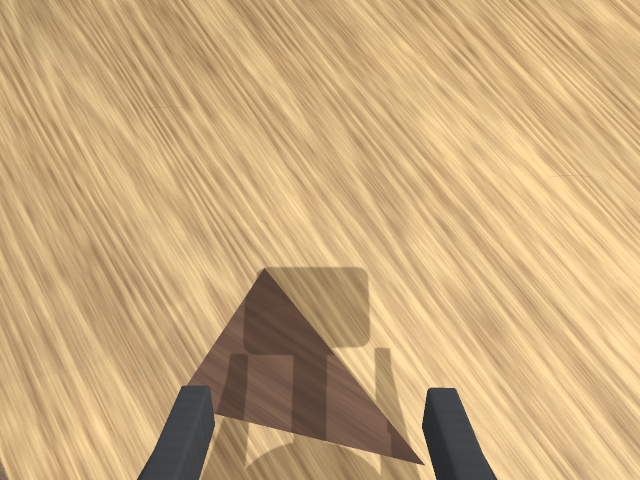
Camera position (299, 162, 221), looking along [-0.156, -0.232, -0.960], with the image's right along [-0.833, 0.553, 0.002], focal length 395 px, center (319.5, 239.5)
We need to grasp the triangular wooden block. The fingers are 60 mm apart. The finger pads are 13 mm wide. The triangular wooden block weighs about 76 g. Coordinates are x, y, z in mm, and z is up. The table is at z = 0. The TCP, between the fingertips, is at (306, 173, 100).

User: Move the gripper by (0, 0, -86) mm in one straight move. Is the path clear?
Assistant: No.

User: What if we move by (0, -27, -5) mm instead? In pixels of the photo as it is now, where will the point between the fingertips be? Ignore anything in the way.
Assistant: (271, 327)
